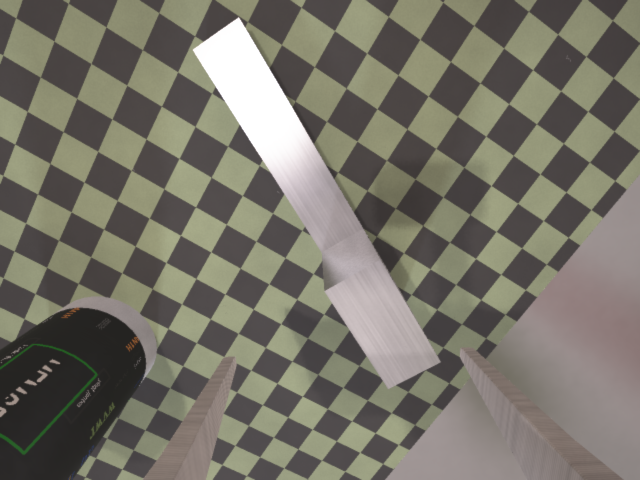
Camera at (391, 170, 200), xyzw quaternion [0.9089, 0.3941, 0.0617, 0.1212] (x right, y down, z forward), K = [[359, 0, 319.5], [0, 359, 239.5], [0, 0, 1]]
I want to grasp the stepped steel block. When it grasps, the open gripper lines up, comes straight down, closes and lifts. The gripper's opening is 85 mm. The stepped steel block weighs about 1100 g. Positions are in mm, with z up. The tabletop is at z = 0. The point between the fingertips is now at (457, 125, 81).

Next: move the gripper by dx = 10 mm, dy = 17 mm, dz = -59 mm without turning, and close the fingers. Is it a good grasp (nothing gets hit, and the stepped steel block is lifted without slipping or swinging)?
No

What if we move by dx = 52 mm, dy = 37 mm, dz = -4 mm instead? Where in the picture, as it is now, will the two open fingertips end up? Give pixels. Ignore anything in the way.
(395, 381) and (605, 373)

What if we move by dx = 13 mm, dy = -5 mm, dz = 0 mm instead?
(250, 389) and (468, 380)

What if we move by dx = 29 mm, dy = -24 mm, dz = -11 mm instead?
(251, 421) and (446, 413)

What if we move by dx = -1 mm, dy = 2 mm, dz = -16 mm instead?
(246, 334) and (448, 326)

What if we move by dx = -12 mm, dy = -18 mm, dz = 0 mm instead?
(181, 369) and (404, 360)

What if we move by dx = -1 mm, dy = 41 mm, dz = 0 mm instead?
(313, 290) and (550, 281)

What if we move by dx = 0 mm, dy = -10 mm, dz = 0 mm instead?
(218, 376) and (439, 367)

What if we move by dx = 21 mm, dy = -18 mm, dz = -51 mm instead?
(262, 349) and (420, 343)
